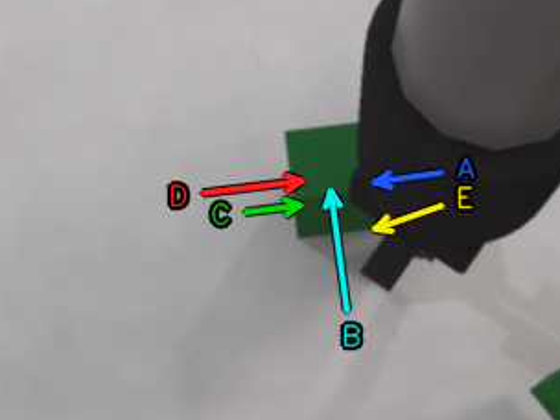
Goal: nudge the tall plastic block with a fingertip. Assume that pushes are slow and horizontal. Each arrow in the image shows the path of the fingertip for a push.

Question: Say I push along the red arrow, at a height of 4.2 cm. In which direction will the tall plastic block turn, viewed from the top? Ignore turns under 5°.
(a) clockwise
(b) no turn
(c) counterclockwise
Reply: b
